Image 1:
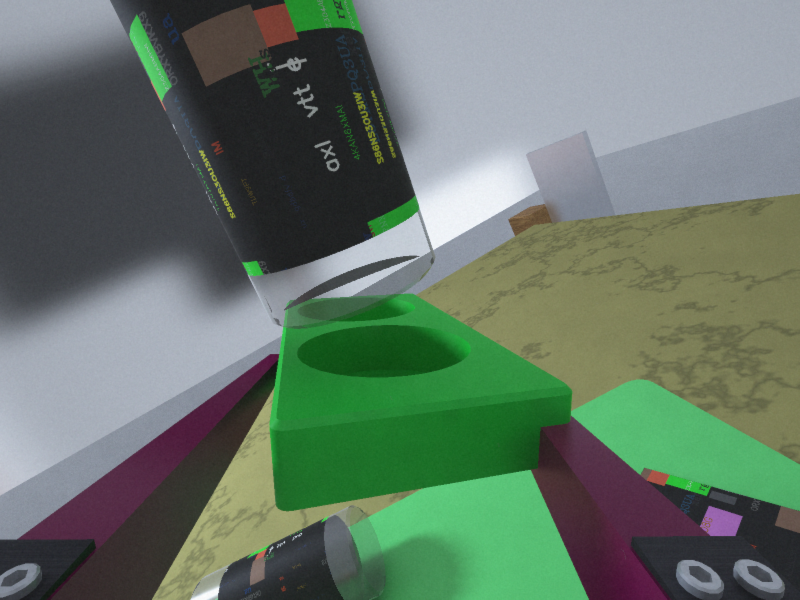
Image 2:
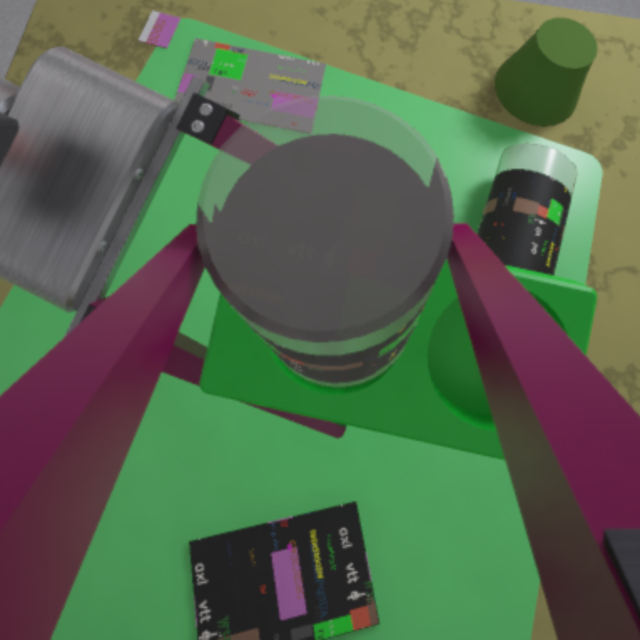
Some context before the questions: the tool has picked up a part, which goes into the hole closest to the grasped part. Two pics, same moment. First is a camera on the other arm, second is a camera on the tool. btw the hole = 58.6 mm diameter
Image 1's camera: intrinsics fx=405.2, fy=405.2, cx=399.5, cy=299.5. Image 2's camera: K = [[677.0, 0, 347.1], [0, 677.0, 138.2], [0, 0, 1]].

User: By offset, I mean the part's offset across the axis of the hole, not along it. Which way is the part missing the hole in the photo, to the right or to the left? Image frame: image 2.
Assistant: It's missing it to the right.
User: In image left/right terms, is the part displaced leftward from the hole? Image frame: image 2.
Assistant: No
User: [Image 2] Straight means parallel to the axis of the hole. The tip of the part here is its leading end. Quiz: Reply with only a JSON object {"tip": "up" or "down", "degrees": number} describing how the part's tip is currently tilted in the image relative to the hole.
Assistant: {"tip": "down", "degrees": 21}
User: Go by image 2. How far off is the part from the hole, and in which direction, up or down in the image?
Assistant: 9 mm up
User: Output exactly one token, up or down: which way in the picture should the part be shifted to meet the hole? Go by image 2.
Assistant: down
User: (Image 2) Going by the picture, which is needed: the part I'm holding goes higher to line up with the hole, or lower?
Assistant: lower
